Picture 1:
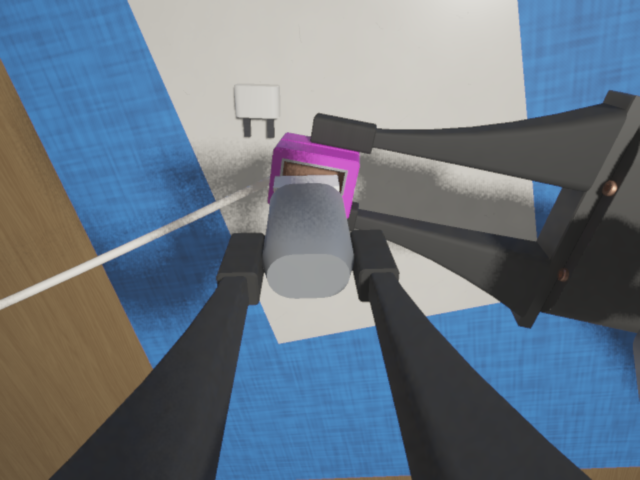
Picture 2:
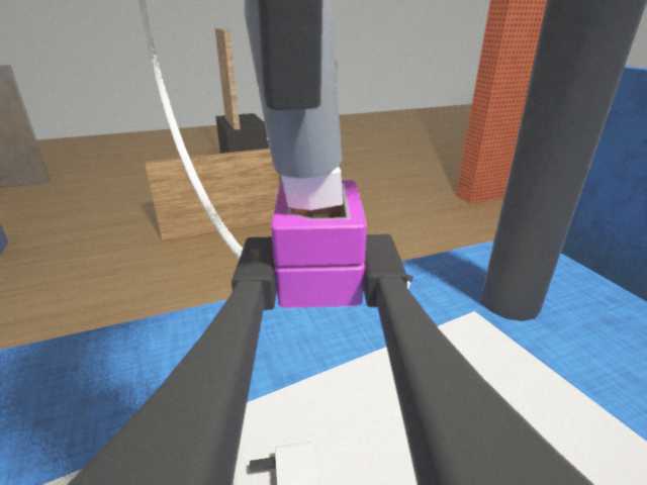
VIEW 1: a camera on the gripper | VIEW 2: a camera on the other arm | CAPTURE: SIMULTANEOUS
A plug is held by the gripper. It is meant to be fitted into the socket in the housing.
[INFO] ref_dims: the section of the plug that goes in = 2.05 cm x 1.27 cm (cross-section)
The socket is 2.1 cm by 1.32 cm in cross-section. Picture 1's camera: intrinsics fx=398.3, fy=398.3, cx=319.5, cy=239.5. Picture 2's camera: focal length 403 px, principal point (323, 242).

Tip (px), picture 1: (306, 192)
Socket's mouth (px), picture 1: (311, 184)
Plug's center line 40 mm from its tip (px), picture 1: (308, 263)
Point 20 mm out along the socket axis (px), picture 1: (304, 207)
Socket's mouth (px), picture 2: (318, 200)
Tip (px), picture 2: (309, 188)
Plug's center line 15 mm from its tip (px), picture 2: (302, 132)
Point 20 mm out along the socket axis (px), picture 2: (316, 120)
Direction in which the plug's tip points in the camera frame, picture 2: [0.09, 0.79, 0.61]
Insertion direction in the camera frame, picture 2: [0.01, 0.87, 0.49]
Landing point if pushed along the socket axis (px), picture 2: (309, 198)
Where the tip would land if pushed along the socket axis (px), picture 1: (307, 189)
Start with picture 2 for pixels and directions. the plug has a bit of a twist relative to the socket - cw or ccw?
ccw
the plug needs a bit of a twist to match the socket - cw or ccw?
cw
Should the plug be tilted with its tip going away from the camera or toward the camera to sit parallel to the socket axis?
Toward
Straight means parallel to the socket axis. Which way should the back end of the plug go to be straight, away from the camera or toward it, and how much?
Away from the camera, 8 degrees.
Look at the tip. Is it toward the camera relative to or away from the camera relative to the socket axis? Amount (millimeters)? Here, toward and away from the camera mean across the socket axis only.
Away, 1.2 mm
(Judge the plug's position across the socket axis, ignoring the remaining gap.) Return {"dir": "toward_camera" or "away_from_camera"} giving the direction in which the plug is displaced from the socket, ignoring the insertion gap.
{"dir": "away_from_camera"}
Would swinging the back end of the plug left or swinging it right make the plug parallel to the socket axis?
Right
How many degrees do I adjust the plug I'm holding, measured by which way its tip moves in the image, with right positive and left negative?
-5°
